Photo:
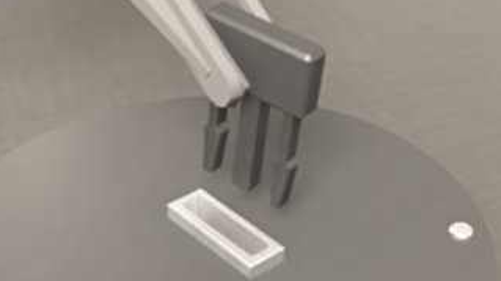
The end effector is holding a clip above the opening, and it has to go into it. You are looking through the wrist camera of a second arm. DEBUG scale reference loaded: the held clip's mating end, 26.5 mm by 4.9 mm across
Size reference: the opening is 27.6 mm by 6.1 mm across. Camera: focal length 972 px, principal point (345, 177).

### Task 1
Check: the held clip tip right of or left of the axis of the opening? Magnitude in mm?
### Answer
right, 5 mm
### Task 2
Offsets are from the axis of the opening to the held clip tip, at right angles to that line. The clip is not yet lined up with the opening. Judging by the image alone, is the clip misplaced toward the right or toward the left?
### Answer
Toward the right
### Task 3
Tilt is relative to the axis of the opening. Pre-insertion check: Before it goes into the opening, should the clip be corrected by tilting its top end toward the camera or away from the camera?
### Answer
Its top end should be tilted 2.3° away from the camera.
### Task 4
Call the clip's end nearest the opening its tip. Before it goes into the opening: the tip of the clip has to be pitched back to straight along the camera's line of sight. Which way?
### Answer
Toward the lens
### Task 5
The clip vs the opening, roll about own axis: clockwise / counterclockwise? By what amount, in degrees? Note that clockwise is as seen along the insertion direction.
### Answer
counterclockwise, 13.1°
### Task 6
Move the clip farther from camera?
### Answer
No
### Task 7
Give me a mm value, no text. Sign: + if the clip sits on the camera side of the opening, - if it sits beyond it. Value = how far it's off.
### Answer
-11
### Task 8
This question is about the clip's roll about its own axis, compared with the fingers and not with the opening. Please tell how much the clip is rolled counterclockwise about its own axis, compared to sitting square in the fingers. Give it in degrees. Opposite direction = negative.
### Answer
13.2
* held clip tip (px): (245, 184)
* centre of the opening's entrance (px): (224, 224)
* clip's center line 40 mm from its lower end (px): (262, 48)
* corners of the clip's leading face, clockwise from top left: (202, 169), (214, 161), (289, 200), (278, 209)
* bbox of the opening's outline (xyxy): [180, 195, 270, 257]
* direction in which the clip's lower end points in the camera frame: [-0.16, 0.79, 0.59]
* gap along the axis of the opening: 4 mm
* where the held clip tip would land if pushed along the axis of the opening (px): (245, 197)
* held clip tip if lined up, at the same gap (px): (224, 211)
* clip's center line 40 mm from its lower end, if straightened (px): (245, 44)
